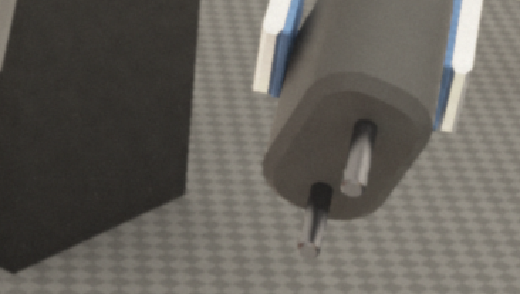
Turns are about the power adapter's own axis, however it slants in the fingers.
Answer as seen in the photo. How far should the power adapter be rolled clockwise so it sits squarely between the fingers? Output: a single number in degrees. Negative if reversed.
-17

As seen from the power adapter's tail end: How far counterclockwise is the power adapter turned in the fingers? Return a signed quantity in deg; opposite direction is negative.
17

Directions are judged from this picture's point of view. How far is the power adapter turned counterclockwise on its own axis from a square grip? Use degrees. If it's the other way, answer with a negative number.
-17

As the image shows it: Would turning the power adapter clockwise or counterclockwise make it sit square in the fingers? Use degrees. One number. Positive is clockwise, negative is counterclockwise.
-17
